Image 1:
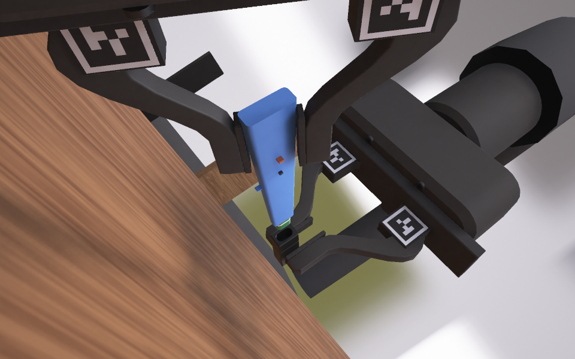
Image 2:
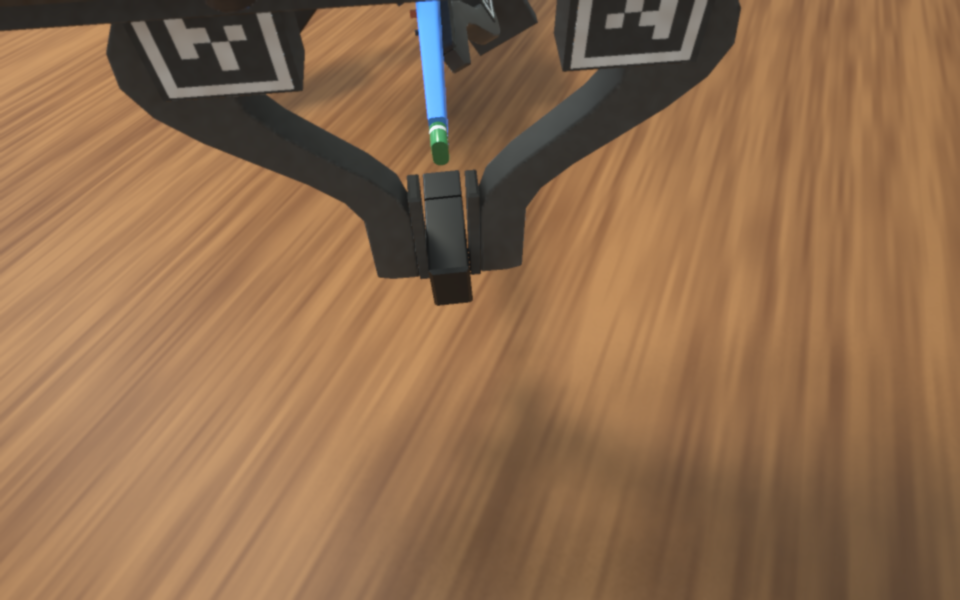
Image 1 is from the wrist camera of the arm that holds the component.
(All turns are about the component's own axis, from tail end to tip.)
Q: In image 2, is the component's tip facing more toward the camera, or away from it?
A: Toward
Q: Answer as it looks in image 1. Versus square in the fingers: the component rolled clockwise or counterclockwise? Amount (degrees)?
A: 28° counterclockwise
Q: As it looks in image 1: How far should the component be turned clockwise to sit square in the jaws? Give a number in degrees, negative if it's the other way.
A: 28
